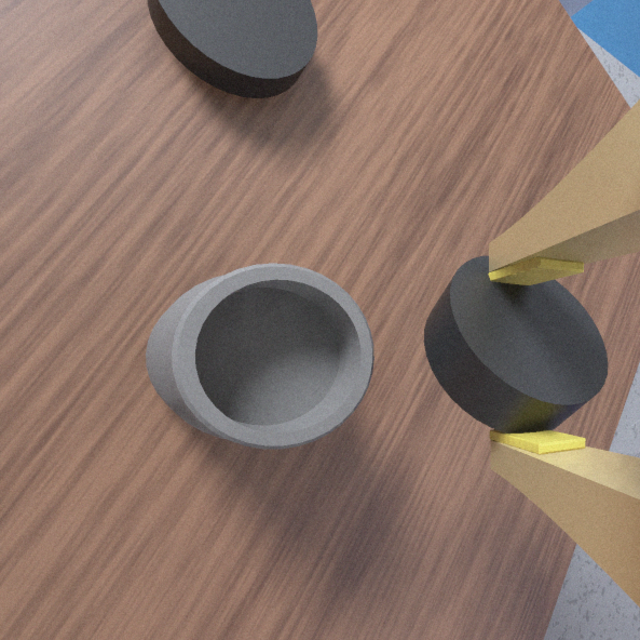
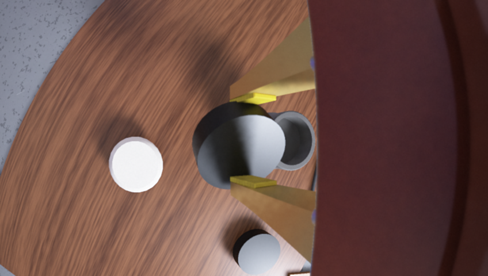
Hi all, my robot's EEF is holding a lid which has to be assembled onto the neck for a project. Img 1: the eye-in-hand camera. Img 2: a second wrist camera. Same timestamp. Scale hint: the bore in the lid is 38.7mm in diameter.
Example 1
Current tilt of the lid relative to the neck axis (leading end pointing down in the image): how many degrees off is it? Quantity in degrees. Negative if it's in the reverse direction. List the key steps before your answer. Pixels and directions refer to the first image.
Leading end at (503, 359)
10 mm back along its center line: (525, 334)
If it were straight, that would be at (531, 359)
The difference has a component of 24.8 px up in the image
At about 4.42 px/mm, that's 24.8 / 4.42 = 5.6 mm
Its back end leans asin(5.6 / 10) = 34° that way, so its leading end points down in the image
Answer: 34
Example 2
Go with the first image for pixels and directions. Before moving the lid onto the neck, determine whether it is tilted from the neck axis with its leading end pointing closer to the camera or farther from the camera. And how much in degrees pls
farther, 1°
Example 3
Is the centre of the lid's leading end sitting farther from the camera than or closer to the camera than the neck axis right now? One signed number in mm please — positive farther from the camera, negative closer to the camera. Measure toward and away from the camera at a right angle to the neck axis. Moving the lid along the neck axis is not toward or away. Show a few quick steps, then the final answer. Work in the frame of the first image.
The first image: leading end at (503, 359), neck at (286, 356)
The second image: leading end at (233, 138), neck at (293, 140)
Let g be the gap along the axis, d the offset away from the first image's camera, and s the offset downward in the first image
s ≈ 0.8 mm
In the first image it looks 47.0 mm out along the axis: 0.24 g + 0.97 d - 0.02 s = 47.0
In the second image it looks -28.4 mm out along the axis: 0.57 g - 0.82 d = -28.4
Solving: g = 14.7 mm, d = 44.8 mm
Answer: 44.8
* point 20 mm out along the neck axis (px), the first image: (317, 355)
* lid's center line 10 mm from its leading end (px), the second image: (240, 151)
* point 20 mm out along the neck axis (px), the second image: (313, 140)
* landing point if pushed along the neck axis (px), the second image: (224, 139)
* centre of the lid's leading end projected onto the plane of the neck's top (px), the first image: (468, 359)
